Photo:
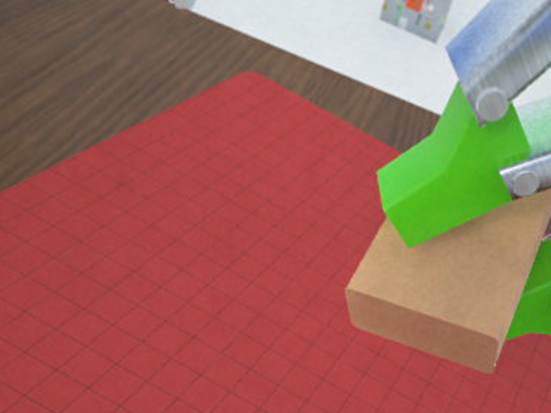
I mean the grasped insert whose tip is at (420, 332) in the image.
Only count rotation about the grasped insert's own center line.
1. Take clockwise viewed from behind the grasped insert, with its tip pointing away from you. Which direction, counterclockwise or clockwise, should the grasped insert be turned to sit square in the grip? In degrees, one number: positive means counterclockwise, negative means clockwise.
-27
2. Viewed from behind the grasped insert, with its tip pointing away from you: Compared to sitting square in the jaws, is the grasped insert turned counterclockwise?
yes
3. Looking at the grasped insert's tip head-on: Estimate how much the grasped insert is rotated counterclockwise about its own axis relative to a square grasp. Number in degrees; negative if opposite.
-27
